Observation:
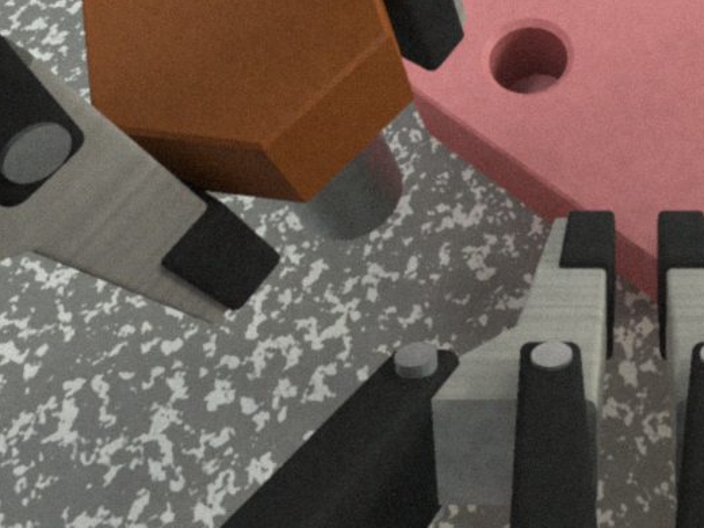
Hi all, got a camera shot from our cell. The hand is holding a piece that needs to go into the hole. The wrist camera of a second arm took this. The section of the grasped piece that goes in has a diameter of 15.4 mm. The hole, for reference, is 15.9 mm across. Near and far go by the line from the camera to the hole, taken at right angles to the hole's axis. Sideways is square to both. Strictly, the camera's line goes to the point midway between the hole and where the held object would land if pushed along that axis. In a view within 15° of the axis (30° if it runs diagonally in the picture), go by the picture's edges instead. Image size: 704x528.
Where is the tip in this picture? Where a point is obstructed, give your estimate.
(353, 195)
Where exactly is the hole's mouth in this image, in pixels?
(527, 56)
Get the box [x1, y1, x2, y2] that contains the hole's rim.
[487, 23, 567, 90]
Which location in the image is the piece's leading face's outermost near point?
(363, 228)
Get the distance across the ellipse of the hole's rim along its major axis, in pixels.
80 px
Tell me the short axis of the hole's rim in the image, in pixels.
66 px
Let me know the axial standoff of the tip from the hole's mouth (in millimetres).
22 mm
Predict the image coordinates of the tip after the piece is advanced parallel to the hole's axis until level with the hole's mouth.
(390, 245)
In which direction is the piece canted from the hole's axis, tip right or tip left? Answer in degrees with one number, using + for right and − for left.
-2
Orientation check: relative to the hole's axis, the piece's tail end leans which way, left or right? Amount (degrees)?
right, 2 degrees
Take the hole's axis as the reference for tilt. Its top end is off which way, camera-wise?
Toward the camera.
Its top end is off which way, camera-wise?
Toward the camera.
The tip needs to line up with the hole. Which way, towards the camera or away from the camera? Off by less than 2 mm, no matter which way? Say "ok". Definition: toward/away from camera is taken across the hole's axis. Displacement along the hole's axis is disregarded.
away
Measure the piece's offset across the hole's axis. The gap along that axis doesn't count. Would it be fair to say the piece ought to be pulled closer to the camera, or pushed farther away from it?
pushed
